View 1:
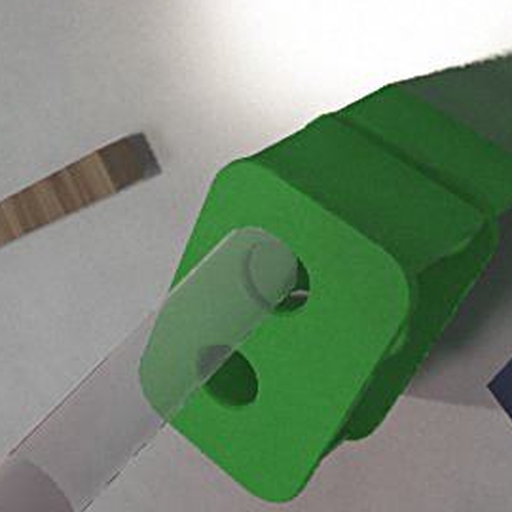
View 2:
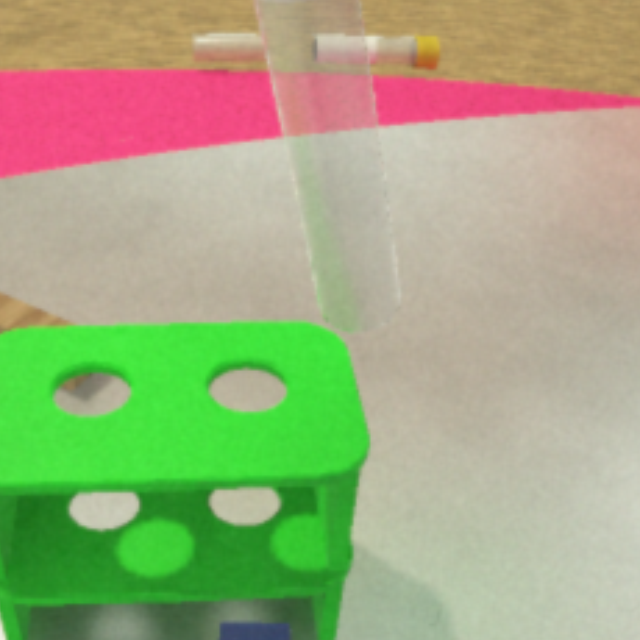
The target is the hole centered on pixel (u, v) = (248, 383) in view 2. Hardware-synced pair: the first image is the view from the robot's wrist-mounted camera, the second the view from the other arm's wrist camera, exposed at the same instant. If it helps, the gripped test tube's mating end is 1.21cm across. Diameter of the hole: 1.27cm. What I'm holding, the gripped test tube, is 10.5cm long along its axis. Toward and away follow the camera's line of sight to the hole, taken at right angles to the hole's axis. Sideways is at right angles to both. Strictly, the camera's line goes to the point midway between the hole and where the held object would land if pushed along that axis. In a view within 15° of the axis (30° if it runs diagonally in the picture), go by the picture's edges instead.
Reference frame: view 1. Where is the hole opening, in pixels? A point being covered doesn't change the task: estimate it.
[274, 278]
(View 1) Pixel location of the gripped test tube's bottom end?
[264, 257]
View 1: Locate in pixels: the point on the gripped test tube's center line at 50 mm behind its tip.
[47, 480]
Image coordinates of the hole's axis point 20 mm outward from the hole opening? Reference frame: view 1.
[200, 326]
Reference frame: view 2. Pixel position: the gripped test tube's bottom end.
[360, 306]
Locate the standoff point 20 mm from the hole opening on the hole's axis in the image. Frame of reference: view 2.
[251, 277]
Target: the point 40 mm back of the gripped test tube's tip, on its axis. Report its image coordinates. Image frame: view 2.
[319, 68]
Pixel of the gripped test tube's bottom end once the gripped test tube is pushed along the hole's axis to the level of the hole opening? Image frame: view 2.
[350, 394]
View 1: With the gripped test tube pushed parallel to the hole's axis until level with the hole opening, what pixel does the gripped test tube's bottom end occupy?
[327, 218]
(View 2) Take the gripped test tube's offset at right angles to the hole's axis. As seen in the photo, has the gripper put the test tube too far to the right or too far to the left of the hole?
It has put it too far to the right.
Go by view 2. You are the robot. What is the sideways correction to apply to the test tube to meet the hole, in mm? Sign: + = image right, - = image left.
-16.3 mm
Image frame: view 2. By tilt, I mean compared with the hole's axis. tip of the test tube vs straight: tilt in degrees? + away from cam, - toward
+8.4°
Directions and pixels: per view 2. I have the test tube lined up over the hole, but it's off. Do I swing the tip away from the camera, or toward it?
Toward the camera.
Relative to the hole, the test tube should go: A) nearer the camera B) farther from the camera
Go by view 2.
B
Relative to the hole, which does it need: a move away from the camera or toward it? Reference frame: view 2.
away
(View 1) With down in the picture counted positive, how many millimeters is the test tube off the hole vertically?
-3.7 mm
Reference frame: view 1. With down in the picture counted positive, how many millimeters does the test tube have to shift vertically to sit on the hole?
3.7 mm
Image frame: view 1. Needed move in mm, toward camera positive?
-15.9 mm
